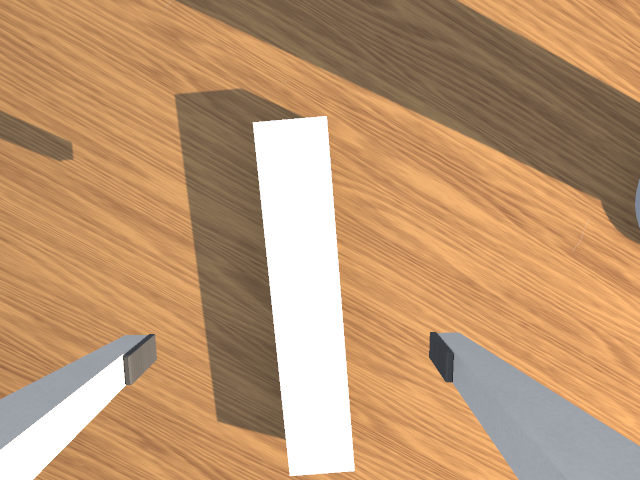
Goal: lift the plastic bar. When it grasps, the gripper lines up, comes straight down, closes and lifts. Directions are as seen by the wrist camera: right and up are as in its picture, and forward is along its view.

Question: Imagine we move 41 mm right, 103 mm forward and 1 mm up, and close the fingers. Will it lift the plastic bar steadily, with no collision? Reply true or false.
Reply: false
